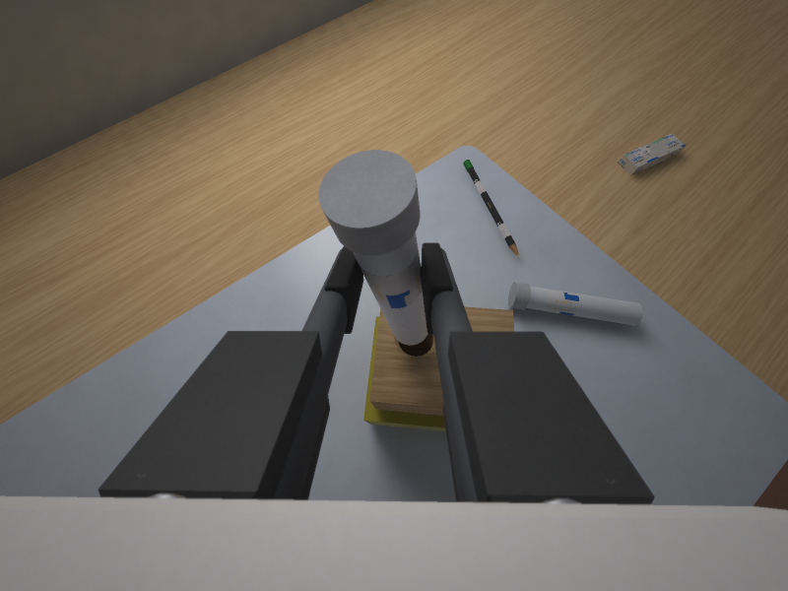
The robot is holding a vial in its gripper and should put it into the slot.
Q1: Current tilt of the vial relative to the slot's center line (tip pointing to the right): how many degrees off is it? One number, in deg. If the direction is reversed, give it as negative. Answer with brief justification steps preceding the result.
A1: Tip at (410, 327)
50 mm back along its center line: (399, 291)
If it were straight, that would be at (414, 290)
The difference has a component of 14.6 px to the left
At about 2.3 px/mm, that's 14.6 / 2.3 = 6.3 mm
Its tail end leans asin(6.3 / 50) = 7° that way, so its tip points to the right
=> 7

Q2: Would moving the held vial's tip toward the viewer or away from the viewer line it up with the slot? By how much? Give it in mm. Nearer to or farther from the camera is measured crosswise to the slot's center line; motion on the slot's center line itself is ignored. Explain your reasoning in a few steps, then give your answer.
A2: Tip at (410, 327), slot at (415, 337)
Gap along the axis ≈ 11.7 mm
Pushed straight in, it lands at (410, 333)
Its miss has a component of 3.3 px away from the viewer
Scale that way ≈ 1.58 px/mm
Offset = 3.3 / 1.58 = 2.1 mm
=> toward, 2.1 mm

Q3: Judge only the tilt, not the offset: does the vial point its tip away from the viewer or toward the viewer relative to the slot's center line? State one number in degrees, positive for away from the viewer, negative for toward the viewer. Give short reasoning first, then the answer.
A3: If it were straight, the vial would be seen about 19° from end-on
It's seen about 19° from end-on
Its tail end leans 19 - 19 = 0°
=> 0

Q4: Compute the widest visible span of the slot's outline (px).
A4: 36 px

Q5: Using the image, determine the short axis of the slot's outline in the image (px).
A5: 34 px

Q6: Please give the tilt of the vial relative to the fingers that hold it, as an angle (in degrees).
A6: 53°

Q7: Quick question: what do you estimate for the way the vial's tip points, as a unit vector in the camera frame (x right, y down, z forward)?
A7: [0.15, 0.41, 0.90]

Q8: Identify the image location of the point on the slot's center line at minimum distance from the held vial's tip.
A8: (416, 331)
